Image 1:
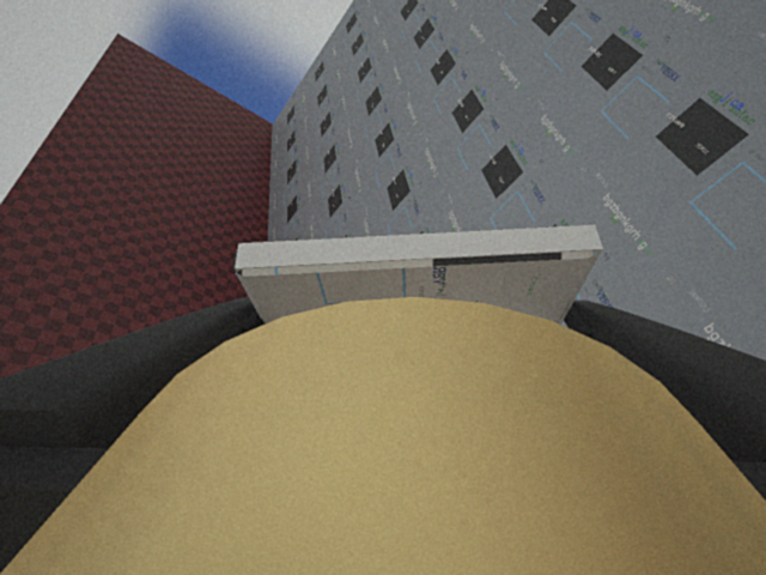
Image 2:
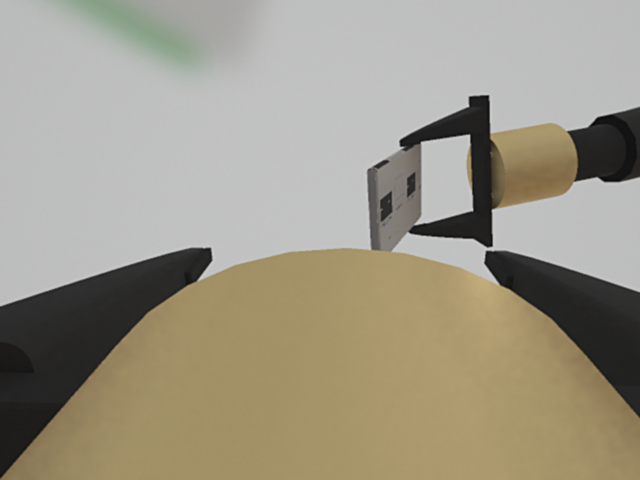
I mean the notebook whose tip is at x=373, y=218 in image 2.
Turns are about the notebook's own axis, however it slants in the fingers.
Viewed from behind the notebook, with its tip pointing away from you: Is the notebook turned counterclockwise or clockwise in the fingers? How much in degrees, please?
counterclockwise, 4.2°

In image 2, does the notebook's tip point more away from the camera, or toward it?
toward
